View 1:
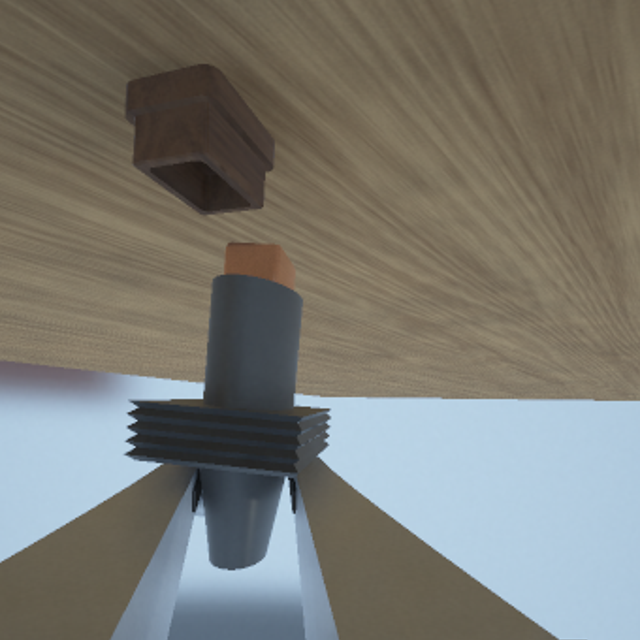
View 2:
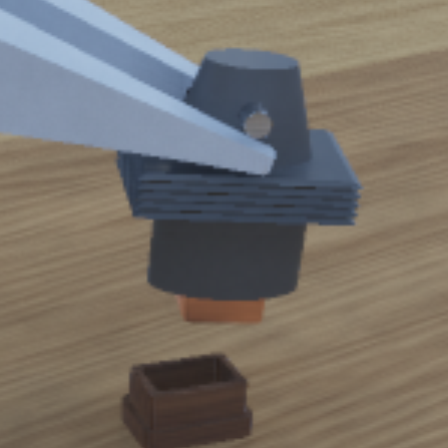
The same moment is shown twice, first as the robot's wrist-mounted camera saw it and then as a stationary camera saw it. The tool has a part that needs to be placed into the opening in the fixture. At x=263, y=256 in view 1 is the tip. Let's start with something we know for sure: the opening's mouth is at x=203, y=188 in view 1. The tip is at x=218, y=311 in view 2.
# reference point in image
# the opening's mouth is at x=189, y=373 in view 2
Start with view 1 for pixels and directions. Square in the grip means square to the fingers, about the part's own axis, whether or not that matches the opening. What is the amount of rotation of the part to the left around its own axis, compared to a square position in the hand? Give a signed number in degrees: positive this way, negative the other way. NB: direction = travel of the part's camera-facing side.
+13
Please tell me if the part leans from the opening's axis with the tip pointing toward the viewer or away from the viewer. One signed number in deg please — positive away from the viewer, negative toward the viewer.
-4
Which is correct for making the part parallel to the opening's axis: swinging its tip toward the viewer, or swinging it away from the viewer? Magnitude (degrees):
Away, 4°
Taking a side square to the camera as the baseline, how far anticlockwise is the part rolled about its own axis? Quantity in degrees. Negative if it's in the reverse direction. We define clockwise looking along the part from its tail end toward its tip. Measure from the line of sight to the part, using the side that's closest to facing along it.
+14
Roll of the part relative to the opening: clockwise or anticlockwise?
Clockwise
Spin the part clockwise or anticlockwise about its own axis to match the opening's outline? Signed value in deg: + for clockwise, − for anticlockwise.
-12
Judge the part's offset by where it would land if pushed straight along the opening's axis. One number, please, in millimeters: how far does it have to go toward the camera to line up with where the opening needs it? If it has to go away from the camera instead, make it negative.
+5.8 mm
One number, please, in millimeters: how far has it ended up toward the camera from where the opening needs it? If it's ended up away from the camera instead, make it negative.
-5.8 mm
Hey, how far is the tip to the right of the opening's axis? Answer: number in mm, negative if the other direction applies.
+14.6
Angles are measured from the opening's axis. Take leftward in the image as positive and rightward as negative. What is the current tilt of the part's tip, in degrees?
-2°
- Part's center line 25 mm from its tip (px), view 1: x=254, y=360
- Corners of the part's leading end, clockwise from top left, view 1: x=226, y=242, x=279, y=244, x=295, y=268, x=250, y=265
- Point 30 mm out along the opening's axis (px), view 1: x=196, y=322
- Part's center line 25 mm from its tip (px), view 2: x=229, y=229
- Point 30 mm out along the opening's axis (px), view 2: x=194, y=272
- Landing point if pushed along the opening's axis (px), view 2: x=216, y=350
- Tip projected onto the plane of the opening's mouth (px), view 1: x=265, y=206
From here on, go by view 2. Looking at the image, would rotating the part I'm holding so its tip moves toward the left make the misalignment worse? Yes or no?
Yes
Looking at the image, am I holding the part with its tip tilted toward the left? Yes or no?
Yes
